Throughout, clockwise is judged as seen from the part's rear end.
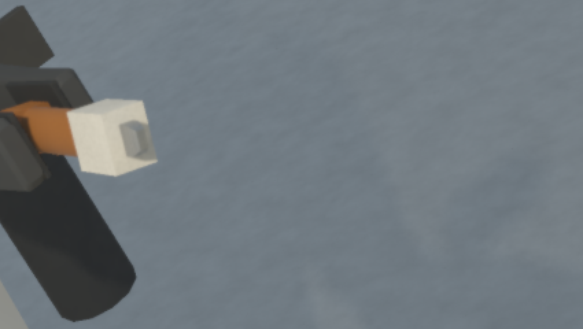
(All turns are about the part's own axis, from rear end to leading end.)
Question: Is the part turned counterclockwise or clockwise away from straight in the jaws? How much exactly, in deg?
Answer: counterclockwise, 18°
